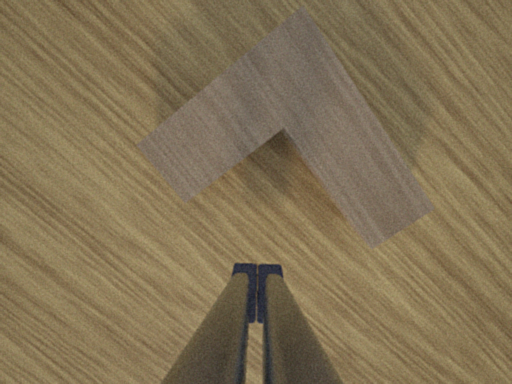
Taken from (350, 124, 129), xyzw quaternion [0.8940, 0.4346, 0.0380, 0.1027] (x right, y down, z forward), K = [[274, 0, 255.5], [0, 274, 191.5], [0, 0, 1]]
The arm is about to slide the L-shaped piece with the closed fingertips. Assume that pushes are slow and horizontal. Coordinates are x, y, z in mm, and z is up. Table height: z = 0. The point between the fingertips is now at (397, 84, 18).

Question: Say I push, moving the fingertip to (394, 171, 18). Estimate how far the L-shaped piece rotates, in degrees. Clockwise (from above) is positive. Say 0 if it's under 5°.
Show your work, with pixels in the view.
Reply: The push goes from (257, 274) to (425, 145).
In the view, it goes mostly right.
The center of mass is at (291, 137).
The push's line passes below the center of mass.
Pushing right, below the center of mass, turns it counterclockwise.
Answer: -42
